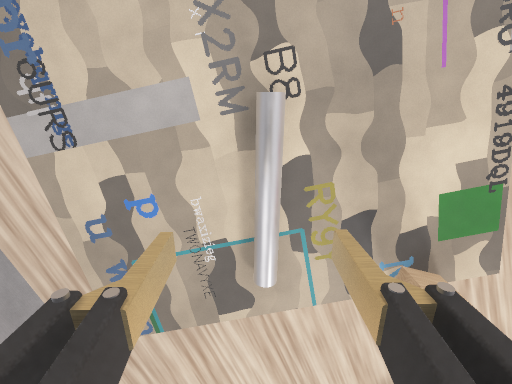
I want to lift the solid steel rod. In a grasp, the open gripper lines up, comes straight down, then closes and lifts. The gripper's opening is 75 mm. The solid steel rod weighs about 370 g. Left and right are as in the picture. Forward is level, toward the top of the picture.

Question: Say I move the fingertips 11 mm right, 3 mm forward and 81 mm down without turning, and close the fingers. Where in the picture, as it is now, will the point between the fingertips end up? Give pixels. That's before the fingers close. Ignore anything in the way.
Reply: [267, 187]

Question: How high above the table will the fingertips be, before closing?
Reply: 8 mm

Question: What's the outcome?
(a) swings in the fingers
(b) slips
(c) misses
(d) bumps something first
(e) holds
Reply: e
